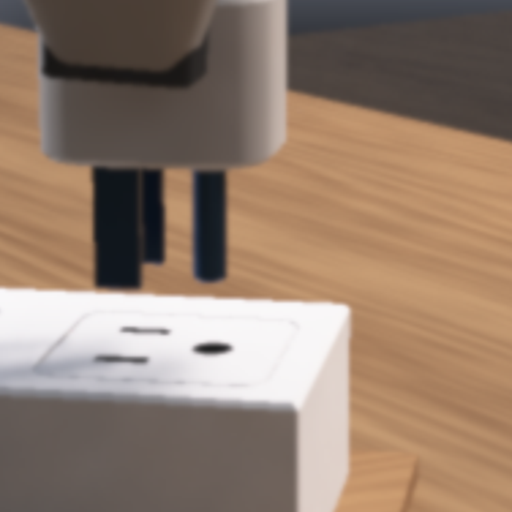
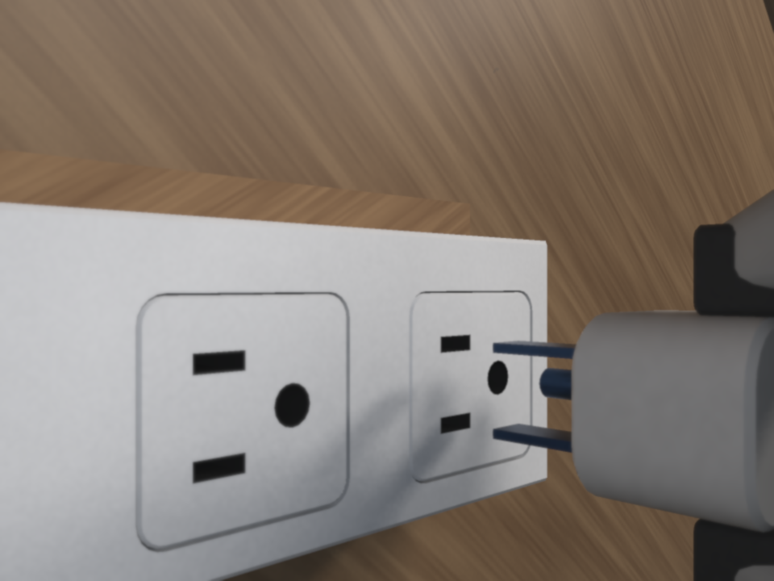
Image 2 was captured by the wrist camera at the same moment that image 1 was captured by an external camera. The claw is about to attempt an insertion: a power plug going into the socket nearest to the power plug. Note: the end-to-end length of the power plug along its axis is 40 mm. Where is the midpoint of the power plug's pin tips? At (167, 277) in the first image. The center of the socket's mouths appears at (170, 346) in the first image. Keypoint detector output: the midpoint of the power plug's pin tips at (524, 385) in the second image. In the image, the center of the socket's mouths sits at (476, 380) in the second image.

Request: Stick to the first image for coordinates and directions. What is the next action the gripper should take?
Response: It's lined up and straight, so slide it straight in.
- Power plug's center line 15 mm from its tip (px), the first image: (166, 169)
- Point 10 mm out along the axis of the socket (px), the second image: (526, 386)
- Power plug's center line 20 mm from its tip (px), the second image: (644, 399)
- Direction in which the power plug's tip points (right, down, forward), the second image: [-0.70, 0.00, 0.72]
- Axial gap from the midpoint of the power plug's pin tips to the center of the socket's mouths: 9.7 mm
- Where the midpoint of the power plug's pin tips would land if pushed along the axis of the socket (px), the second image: (475, 380)
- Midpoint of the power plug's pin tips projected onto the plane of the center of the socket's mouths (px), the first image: (168, 346)

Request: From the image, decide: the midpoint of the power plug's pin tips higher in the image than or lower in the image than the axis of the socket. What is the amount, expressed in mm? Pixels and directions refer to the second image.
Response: 0.0 mm

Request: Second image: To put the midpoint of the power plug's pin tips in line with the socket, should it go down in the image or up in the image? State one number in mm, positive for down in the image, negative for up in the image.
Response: 0.0

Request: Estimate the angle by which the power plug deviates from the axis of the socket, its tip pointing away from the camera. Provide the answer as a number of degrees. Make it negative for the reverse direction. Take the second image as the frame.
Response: 0

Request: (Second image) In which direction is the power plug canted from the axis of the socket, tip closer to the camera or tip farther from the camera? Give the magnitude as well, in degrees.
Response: 0°

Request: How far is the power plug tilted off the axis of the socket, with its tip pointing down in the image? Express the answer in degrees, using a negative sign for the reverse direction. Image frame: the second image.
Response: 0
